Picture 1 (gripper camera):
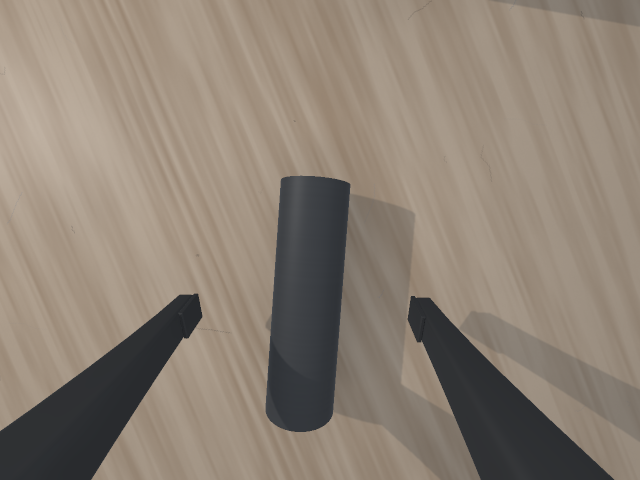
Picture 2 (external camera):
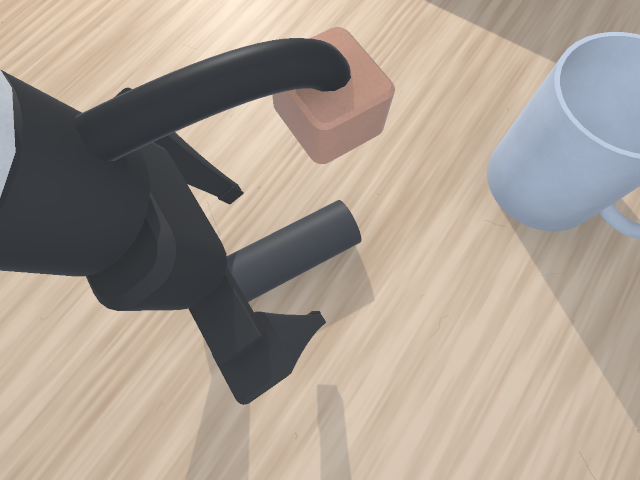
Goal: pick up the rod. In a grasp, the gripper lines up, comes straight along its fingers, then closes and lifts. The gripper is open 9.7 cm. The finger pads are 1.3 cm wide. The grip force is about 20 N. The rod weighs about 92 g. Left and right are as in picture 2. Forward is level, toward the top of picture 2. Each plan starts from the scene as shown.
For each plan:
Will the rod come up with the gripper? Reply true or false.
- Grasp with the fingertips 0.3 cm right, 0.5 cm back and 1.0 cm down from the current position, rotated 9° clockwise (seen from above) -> true
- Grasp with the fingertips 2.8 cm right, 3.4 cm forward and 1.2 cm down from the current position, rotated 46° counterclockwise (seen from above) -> false
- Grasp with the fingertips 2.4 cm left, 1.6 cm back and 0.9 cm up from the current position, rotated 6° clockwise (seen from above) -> false
